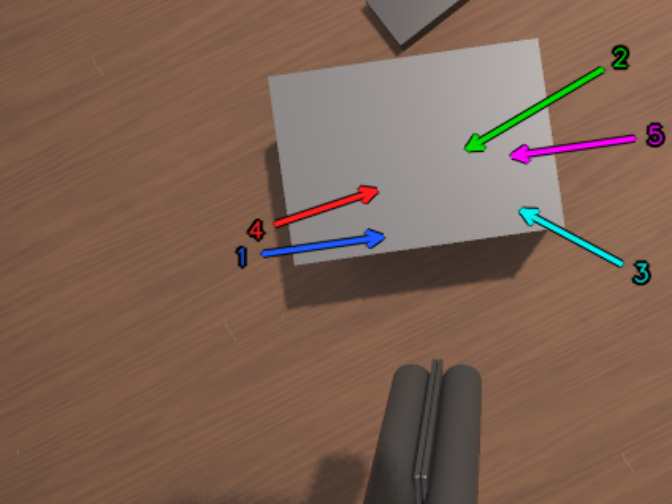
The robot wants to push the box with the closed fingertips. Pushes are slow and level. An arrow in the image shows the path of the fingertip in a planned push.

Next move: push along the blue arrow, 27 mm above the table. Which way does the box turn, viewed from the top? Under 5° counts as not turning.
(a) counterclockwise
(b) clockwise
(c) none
a
